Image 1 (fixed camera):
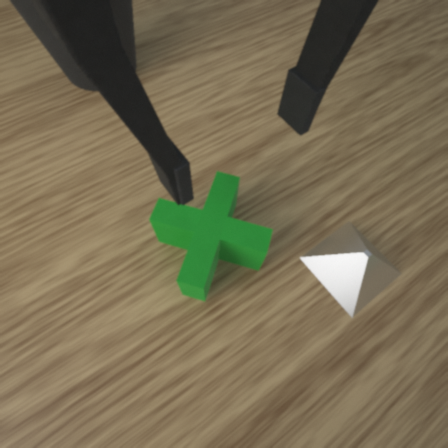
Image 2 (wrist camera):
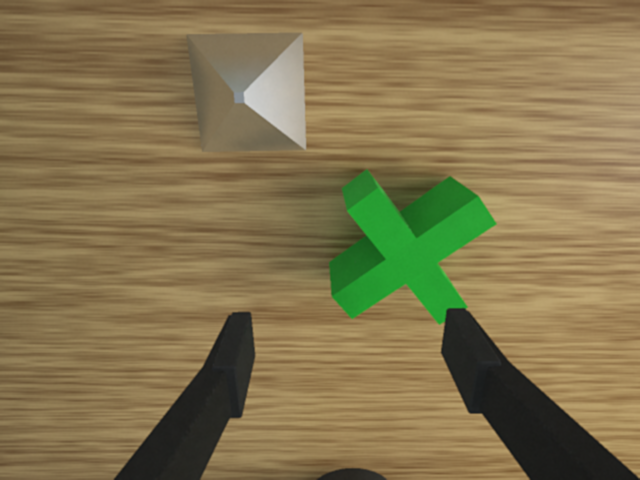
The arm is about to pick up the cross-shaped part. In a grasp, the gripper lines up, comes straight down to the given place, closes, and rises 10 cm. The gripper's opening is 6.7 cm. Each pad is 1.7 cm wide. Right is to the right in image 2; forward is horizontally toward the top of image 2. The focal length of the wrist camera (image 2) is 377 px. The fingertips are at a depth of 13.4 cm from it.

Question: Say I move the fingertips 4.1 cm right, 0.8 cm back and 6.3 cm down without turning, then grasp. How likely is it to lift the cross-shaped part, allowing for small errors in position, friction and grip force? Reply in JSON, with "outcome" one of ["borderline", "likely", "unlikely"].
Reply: {"outcome": "unlikely"}

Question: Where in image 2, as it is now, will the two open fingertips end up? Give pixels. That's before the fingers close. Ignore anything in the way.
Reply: (353, 271) and (483, 269)
